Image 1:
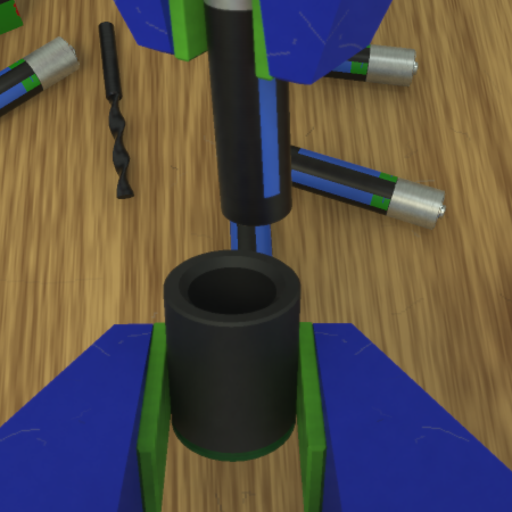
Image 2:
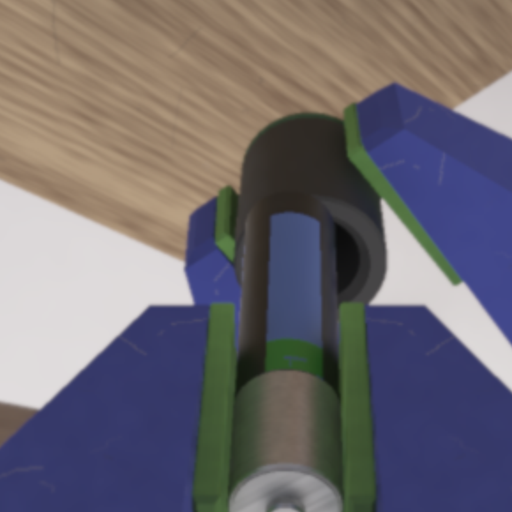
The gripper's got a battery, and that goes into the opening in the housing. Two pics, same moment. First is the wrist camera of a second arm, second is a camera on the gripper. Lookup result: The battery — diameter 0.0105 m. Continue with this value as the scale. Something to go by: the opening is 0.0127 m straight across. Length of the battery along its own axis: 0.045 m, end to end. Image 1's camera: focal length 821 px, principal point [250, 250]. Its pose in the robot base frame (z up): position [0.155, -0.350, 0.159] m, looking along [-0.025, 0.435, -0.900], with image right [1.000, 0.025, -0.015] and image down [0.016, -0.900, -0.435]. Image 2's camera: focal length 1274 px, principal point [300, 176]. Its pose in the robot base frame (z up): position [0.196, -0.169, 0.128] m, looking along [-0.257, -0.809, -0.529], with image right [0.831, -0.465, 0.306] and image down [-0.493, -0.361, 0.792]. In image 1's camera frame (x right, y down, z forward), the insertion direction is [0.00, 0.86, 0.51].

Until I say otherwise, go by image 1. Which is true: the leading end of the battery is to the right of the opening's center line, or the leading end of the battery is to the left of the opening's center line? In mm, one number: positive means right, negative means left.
3.6
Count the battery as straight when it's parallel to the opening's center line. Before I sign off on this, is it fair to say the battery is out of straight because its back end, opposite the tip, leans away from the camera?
No
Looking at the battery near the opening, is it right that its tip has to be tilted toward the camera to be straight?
Yes
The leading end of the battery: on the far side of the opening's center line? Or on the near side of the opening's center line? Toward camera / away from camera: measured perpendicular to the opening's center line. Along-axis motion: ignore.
Far side
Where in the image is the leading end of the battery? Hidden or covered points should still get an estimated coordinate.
[256, 208]
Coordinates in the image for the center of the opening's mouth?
[232, 283]
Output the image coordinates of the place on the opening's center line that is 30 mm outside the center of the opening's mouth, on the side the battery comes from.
[229, 79]
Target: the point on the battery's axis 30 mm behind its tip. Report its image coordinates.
[245, 7]
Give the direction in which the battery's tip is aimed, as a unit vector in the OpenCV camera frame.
[0.05, 0.82, 0.57]
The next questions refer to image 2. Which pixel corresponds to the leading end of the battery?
[289, 226]
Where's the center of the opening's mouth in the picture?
[310, 264]
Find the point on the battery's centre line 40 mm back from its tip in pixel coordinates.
[286, 476]
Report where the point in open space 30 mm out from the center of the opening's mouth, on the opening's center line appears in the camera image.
[313, 413]
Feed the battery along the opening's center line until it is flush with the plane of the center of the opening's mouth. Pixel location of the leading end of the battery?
[290, 197]
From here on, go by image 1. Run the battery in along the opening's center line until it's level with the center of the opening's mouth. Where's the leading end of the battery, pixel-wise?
[256, 249]
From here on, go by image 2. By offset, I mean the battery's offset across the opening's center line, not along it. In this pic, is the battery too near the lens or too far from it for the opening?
Too near
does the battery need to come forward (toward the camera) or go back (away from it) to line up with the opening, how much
back, 9.6 mm
